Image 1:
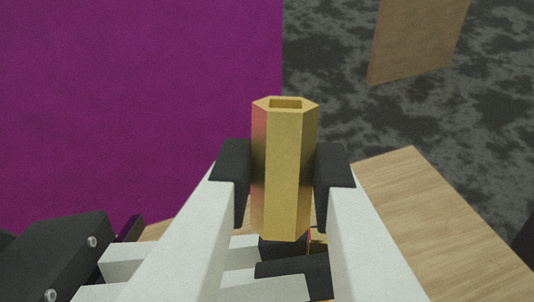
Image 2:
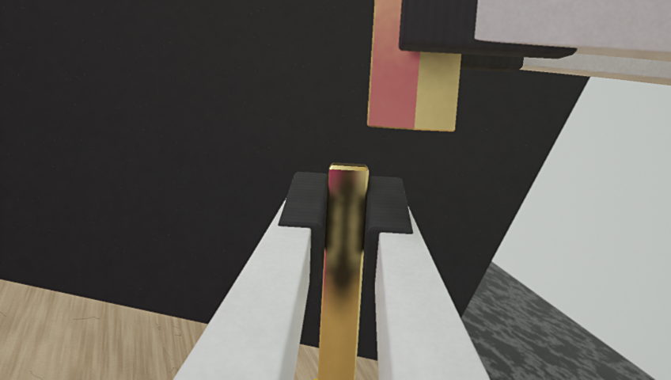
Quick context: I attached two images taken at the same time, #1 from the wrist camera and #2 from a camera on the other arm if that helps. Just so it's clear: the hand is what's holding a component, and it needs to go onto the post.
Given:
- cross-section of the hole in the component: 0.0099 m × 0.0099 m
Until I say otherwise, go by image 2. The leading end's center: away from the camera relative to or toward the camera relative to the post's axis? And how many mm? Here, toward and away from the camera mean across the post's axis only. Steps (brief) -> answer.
Image 2: leading end at [408, 128], post at [349, 164]
Image 1: leading end at [279, 226], post at [321, 234]
Let g be the gap along the axis, d the offset away from image 2's camera, and s the offset to the right in image 2
s ≈ 12.9 mm
In image 2 it looks 8.4 mm out along the axis: 1.0 g + 0.09 d = 8.4
In image 1 it looks -14.0 mm across the axis (right is positive): 1.0 d + 0.07 s = -14.0
Solving: g = 9.7 mm, d = -14.9 mm
Final answer: 14.9 mm toward
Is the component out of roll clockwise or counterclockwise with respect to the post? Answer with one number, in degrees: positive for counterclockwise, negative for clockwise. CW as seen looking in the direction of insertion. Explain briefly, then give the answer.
Across its leading end, its midline runs from [367, 126] to [450, 130]
Matched to the post, that would run from [367, 126] to [450, 130]
So it's rolled about 0°
Final answer: 0
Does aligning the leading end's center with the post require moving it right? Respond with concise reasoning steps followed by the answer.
Leading end at [408, 128], post at [349, 164]
Gap along the axis ≈ 9.8 mm
Pushed straight on, it lands at [405, 174]
Its miss has a component of 56.5 px right
Scale that way ≈ 4.38 px/mm
Offset = 56.5 / 4.38 = 12.9 mm
Final answer: no
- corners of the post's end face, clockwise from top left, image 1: [309, 227], [331, 228], [333, 240], [310, 239]
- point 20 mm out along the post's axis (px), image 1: [325, 185]
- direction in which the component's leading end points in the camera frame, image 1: [-0.03, 0.93, 0.37]
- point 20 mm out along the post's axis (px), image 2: [353, 81]
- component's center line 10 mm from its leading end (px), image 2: [412, 80]
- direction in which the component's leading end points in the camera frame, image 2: [-0.05, 0.99, 0.14]
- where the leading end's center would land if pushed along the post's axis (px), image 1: [278, 251]
